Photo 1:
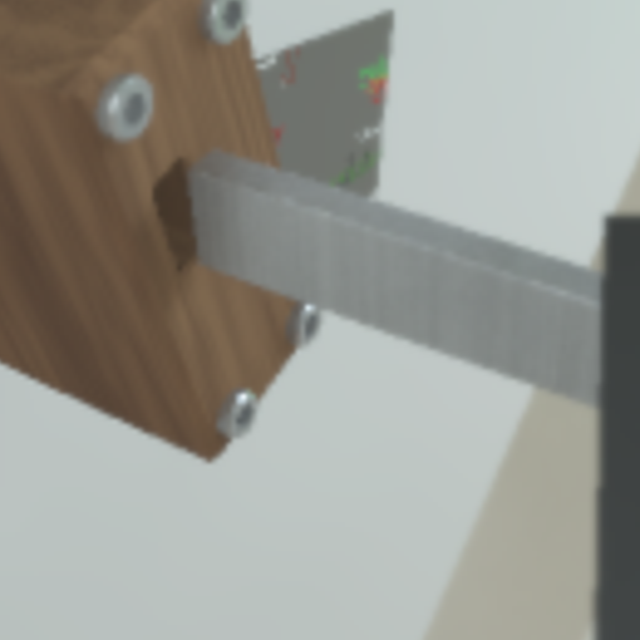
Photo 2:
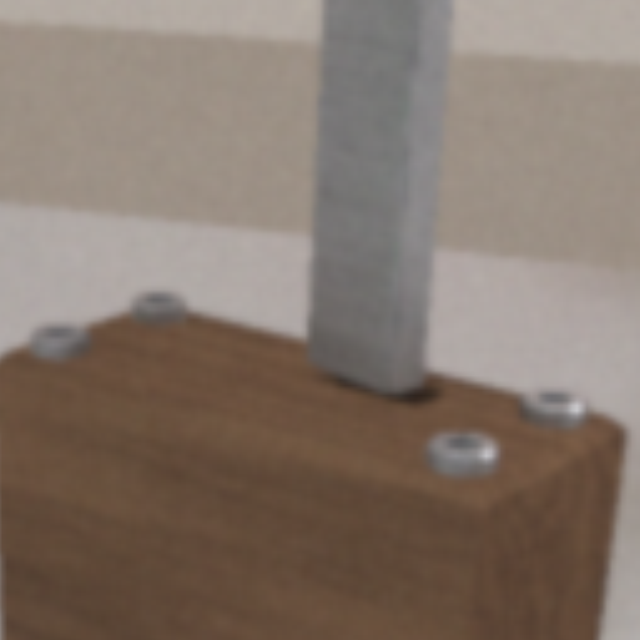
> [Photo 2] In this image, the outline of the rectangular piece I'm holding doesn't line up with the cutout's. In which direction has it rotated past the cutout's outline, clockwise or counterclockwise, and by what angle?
Clockwise, 13°.
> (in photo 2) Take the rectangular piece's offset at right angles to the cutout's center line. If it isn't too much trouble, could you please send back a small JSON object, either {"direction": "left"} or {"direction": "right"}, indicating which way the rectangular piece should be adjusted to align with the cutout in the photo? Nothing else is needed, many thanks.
{"direction": "right"}
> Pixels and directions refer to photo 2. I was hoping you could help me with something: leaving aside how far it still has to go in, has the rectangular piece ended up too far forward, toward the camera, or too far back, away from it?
forward
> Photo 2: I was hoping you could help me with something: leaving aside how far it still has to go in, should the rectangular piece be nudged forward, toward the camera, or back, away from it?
back
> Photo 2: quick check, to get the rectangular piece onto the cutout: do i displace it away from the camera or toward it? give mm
away from the camera, 1.9 mm
